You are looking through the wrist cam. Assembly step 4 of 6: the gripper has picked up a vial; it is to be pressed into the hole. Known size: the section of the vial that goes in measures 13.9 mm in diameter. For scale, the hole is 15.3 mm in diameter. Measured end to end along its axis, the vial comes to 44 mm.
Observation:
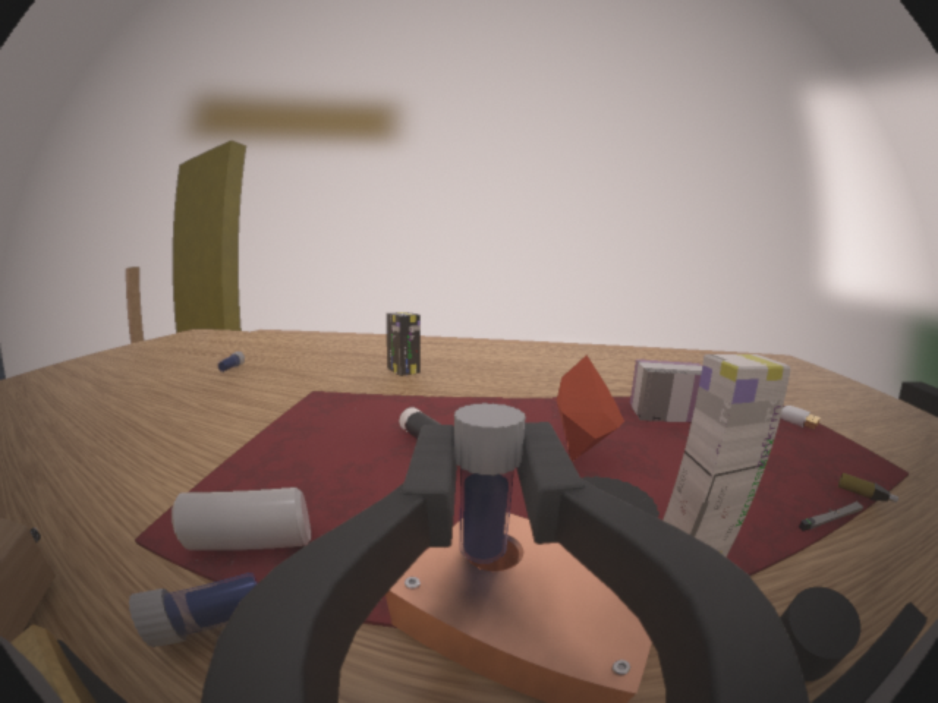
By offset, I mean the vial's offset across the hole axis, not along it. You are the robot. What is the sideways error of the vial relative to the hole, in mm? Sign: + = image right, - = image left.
-3 mm

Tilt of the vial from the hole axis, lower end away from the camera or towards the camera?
Towards

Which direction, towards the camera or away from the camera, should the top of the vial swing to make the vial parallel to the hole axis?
Towards

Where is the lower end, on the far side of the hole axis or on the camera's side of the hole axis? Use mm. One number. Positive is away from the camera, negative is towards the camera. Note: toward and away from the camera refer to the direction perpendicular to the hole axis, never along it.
-1
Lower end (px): [482, 549]
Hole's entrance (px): [494, 550]
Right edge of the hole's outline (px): [519, 551]
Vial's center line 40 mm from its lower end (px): [489, 428]
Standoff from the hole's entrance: 1 mm
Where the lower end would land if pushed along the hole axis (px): [482, 551]
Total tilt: 3°
